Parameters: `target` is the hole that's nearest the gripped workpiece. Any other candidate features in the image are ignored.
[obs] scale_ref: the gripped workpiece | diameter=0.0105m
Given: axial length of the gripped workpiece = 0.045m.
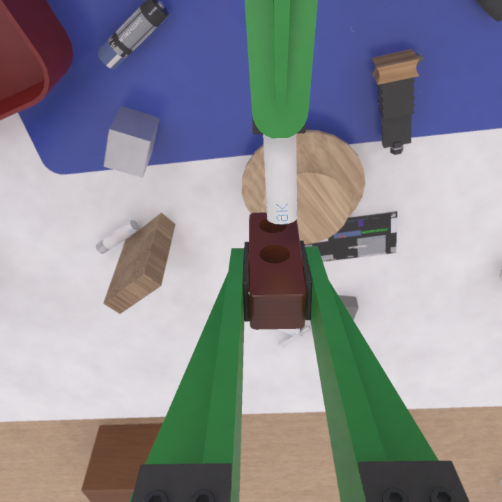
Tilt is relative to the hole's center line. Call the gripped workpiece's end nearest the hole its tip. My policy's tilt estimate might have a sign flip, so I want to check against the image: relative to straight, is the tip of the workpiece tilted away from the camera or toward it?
The tip is tilted toward the camera.
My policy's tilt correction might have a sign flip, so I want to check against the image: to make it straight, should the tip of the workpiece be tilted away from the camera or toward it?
The tip should be tilted away from the camera.
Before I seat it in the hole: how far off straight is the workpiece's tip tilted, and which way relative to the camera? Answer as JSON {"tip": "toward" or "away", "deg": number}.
{"tip": "toward", "deg": 10}
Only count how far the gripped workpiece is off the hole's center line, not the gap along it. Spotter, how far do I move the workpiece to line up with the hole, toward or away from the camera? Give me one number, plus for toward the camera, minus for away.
+0.9 mm
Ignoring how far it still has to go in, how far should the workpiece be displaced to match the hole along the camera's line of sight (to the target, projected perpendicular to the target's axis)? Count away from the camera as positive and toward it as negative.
-0.9 mm
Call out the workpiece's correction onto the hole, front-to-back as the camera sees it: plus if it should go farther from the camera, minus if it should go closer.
-0.9 mm
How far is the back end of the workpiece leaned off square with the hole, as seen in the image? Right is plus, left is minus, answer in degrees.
-2°
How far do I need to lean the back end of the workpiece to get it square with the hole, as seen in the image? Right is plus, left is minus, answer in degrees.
2°
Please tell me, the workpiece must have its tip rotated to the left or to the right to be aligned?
To the left.
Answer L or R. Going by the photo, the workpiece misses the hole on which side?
R
